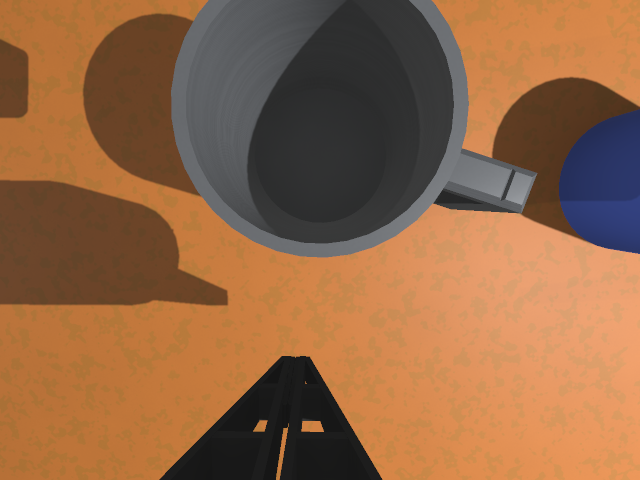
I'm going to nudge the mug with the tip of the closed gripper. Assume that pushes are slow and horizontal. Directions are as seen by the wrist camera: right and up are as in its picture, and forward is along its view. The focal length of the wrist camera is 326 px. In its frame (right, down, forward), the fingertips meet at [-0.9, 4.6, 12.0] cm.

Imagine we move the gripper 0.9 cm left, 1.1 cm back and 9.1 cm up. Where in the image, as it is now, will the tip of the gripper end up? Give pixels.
[266, 105]

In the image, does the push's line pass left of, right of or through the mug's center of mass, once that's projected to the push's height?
Left of it

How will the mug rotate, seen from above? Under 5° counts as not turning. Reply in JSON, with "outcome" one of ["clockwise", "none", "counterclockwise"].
{"outcome": "clockwise"}

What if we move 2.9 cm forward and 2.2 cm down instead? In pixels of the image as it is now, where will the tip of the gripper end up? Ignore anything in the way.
[300, 390]

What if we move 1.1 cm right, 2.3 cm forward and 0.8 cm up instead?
[324, 326]

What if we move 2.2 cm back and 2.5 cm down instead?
[290, 477]

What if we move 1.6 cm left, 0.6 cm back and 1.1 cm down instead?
[248, 405]
